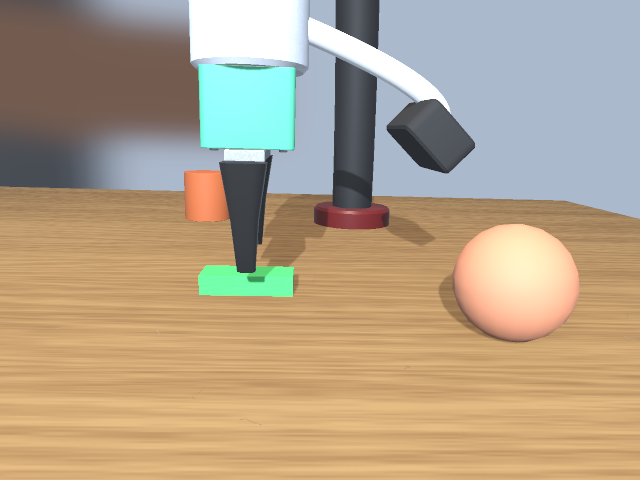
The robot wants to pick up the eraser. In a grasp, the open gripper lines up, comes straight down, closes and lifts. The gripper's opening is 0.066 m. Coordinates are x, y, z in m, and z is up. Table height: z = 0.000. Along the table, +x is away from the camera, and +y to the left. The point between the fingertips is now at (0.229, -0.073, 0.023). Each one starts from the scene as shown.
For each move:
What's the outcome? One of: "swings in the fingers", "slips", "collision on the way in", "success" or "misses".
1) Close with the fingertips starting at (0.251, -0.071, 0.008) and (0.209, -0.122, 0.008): slips
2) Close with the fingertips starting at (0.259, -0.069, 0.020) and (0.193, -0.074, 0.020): misses
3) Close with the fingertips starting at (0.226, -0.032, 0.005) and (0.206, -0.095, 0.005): slips
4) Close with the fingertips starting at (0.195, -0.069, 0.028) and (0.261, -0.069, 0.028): misses
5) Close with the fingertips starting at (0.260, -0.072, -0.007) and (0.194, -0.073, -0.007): collision on the way in
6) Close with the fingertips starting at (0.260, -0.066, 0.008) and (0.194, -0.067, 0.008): success
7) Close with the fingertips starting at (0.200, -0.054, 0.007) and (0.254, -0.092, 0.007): success
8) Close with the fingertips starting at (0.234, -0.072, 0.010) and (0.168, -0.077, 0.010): collision on the way in
